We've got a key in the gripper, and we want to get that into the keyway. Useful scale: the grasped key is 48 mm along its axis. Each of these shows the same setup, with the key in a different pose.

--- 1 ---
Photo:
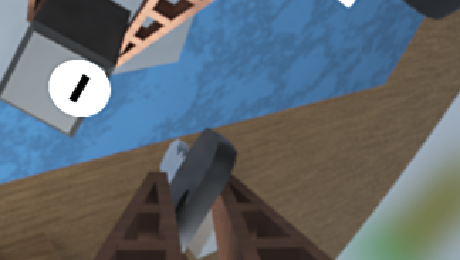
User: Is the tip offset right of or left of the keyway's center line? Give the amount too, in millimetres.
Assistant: 23 mm right

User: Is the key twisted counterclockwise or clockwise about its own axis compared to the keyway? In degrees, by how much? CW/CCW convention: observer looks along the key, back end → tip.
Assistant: 1.2 deg counterclockwise

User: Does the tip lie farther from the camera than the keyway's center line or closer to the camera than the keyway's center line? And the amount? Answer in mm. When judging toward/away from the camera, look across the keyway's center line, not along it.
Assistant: 5 mm farther

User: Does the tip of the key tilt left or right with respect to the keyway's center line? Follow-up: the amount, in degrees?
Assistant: 0.6 deg left
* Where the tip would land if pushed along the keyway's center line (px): (174, 125)

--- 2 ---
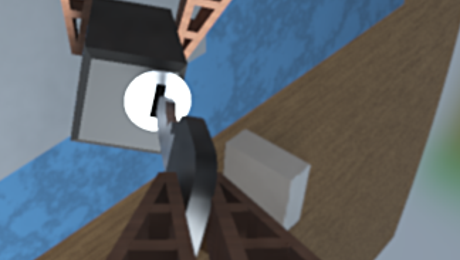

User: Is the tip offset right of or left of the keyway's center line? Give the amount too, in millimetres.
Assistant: 1 mm right

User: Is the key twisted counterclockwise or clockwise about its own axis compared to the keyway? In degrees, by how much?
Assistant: 0.0 deg

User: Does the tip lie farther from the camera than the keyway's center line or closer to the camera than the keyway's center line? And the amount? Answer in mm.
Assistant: 0 mm

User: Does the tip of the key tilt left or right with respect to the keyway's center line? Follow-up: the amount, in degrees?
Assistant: 1.5 deg left
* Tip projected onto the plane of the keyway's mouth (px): (163, 102)
